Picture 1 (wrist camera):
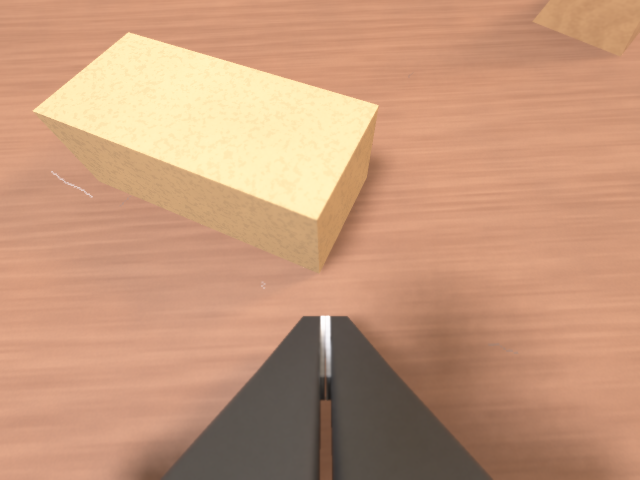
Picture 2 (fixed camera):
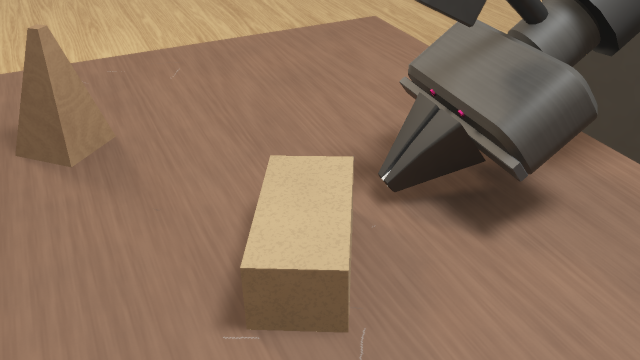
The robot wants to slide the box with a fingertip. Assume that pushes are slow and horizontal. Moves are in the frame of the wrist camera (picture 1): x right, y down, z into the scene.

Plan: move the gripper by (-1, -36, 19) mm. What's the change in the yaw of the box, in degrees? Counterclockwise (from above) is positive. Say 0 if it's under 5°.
11
